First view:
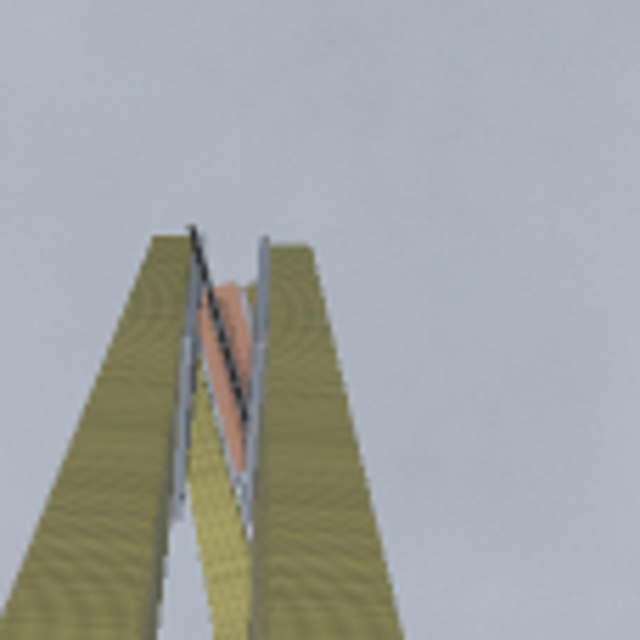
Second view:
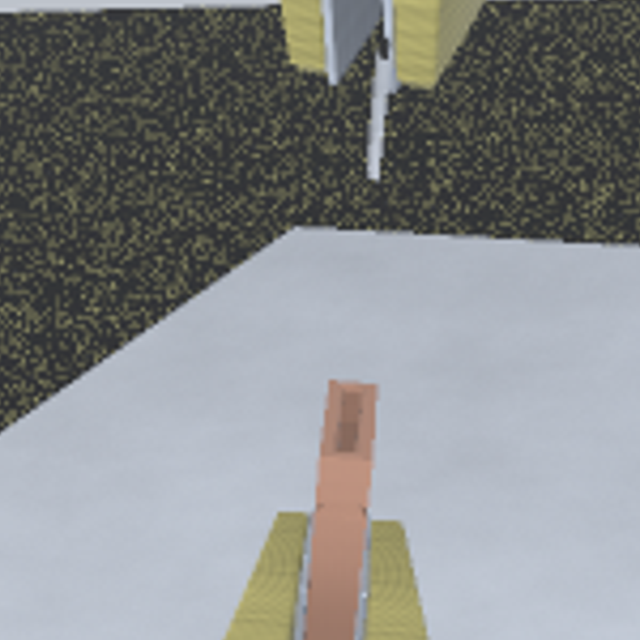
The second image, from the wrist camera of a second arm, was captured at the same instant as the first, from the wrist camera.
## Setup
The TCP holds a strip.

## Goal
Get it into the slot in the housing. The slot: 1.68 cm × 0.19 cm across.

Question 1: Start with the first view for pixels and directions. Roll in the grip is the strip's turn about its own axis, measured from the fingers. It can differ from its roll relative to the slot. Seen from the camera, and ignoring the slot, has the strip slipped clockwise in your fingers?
No
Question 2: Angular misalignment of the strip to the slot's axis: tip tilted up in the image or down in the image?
Down
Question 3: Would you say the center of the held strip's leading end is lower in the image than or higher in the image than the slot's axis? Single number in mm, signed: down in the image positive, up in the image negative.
-3.4
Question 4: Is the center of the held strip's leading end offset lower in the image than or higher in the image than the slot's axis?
Higher
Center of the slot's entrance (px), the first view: [236, 378]
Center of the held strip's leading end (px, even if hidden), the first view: [227, 353]
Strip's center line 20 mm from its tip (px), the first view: [222, 335]
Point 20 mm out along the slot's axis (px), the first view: [237, 387]
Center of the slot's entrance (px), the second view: [349, 418]
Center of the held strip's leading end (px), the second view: [372, 169]
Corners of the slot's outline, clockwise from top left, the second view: [344, 387], [361, 388], [356, 452], [337, 450]
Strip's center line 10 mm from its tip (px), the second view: [383, 54]
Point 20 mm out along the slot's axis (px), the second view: [368, 220]
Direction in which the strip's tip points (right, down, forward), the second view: [-0.07, 0.89, 0.46]
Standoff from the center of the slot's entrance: 23.9 mm
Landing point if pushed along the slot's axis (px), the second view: [350, 404]
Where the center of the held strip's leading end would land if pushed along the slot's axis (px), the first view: [226, 346]
